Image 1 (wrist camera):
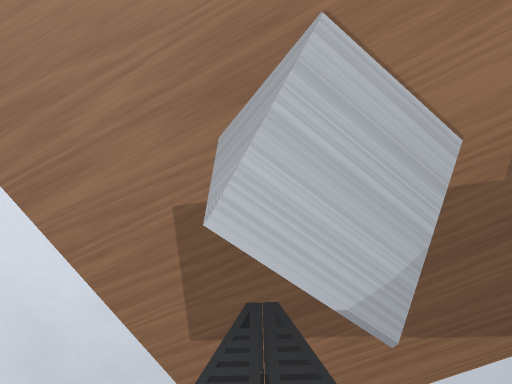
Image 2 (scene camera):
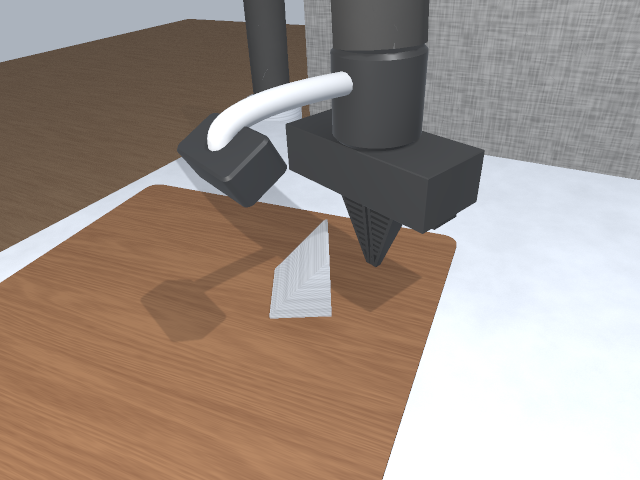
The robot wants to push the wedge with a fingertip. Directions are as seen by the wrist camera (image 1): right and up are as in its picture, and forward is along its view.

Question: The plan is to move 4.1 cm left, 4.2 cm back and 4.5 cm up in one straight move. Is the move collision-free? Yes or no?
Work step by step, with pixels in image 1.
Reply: Path of the gripper's tip: (262, 308) to (97, 167)
Height above the table: 1.3 cm to 2.8 cm
Nothing is in the way.
Answer: Yes

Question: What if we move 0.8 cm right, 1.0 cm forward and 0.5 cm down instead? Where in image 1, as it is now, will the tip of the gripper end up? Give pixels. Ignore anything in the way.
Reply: (284, 315)

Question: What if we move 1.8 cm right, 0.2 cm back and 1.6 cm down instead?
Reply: (318, 358)

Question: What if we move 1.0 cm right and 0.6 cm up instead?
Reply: (291, 291)
